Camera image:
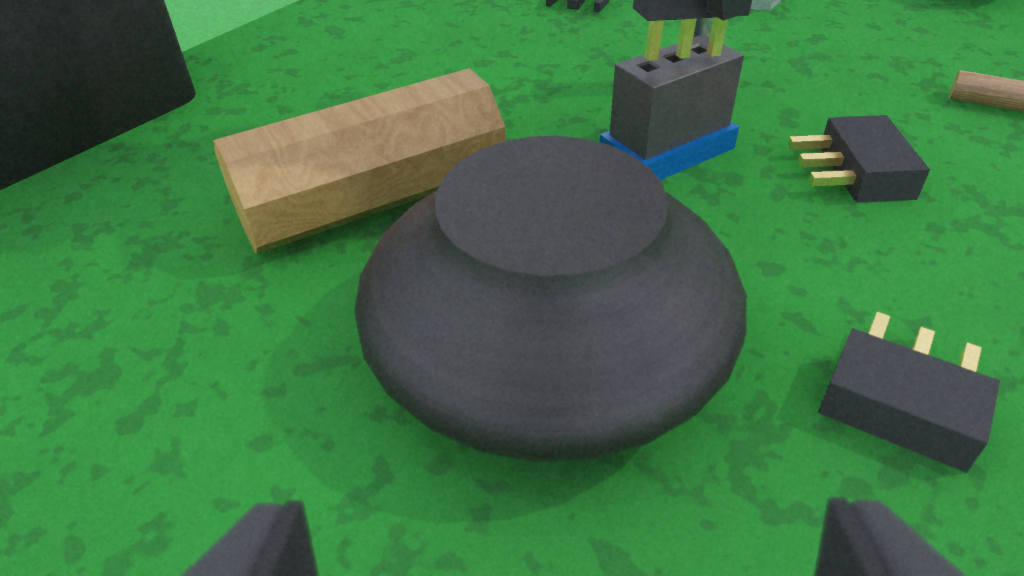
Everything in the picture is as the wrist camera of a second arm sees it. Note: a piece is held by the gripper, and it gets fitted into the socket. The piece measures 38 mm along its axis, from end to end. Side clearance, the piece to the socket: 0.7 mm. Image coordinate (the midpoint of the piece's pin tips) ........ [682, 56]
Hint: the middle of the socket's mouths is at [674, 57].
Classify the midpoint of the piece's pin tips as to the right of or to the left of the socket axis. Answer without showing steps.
Right
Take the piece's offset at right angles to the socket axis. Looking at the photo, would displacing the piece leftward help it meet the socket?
Yes
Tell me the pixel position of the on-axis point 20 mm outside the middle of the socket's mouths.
[681, 2]
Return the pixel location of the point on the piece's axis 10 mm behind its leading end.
[687, 27]
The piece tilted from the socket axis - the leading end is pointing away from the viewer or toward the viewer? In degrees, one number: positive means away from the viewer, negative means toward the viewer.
-6
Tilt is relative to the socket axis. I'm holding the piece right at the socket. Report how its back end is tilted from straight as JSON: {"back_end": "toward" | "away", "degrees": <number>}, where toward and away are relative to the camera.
{"back_end": "away", "degrees": 6}
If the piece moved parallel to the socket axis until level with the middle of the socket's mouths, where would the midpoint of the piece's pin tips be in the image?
[681, 64]
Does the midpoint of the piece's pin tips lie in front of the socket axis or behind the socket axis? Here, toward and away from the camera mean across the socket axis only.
In front
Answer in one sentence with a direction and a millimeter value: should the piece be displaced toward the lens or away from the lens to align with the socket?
It should be displaced 5.3 mm away from the lens.
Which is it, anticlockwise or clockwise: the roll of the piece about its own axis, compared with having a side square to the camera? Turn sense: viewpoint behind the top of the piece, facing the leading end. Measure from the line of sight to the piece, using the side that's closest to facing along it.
Anticlockwise
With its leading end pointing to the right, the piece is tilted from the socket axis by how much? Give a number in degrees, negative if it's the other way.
-2
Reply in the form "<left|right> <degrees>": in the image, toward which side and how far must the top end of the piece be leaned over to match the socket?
left 2
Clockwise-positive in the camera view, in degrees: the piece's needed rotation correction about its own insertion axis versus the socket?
-18°
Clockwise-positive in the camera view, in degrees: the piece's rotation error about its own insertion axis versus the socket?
18°
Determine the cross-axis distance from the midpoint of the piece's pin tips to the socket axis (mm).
6.0
